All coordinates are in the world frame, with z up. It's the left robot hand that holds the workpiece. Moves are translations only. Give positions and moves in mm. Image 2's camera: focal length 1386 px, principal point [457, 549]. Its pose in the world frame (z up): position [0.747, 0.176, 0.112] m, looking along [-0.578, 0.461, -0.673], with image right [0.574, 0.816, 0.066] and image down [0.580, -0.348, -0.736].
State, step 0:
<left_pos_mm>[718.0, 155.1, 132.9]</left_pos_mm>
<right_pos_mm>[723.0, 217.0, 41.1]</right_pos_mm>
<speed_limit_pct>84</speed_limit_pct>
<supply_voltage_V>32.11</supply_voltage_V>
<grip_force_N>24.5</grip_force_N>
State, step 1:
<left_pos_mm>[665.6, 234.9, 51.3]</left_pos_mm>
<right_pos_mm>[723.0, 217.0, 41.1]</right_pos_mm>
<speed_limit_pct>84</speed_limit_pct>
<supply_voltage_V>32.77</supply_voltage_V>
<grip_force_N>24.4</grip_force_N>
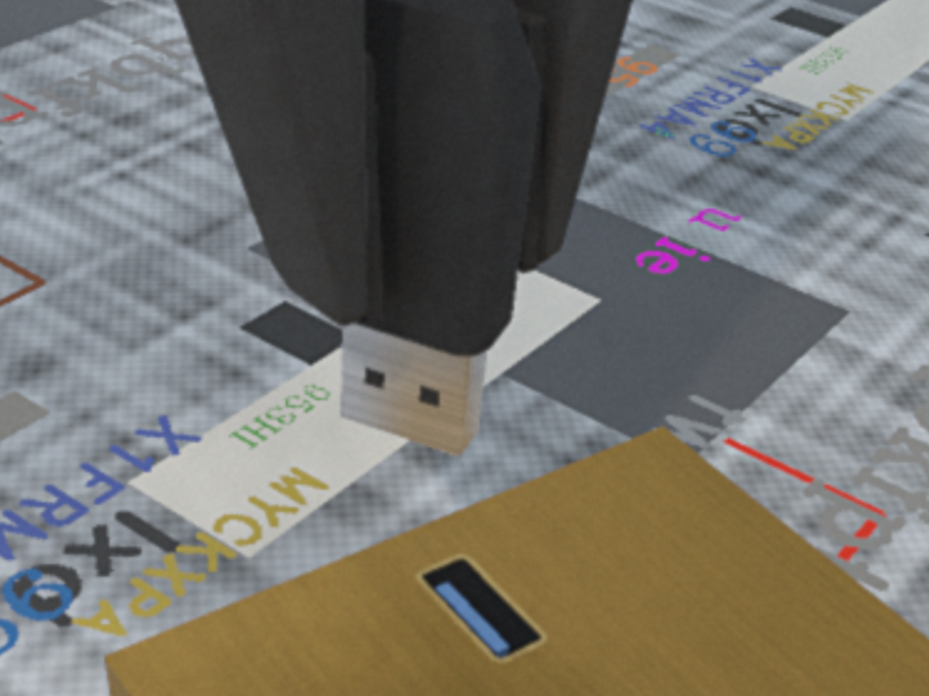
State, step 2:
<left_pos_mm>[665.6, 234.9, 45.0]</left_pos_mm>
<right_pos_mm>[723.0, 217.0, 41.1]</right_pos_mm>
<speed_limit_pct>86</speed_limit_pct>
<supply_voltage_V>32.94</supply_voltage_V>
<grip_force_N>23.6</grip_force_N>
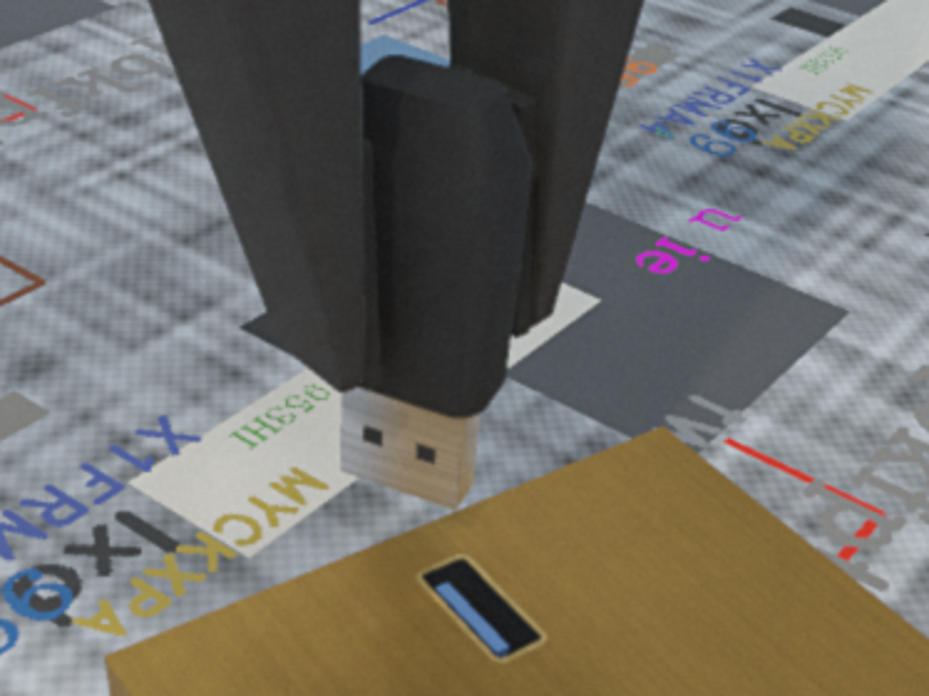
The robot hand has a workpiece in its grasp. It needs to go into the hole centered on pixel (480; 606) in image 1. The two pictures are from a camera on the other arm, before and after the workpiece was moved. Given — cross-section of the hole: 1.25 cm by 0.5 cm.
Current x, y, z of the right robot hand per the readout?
[723.0, 217.0, 41.1]
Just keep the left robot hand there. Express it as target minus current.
[0.0, 0.0, 0.0]
